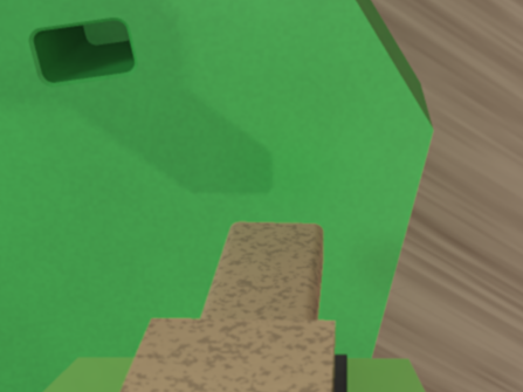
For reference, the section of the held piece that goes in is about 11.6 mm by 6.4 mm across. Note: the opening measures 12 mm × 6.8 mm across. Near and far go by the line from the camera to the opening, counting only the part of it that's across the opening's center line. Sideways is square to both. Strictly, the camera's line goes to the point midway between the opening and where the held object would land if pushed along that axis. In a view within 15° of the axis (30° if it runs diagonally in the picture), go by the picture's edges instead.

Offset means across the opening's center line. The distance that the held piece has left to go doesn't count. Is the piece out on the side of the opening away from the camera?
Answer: Yes
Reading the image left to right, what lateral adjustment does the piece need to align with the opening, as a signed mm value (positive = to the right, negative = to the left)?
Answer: -32 mm
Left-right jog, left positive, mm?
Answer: 32 mm
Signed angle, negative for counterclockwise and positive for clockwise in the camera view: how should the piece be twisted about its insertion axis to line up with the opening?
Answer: -10°
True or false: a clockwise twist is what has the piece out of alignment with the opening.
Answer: True
